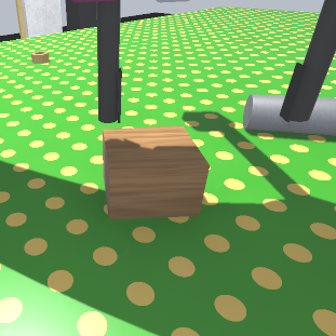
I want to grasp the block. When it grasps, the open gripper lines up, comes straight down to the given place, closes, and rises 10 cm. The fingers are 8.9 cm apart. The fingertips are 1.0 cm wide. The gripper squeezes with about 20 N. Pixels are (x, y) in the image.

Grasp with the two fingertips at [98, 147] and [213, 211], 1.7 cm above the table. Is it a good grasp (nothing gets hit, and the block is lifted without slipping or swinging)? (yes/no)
yes
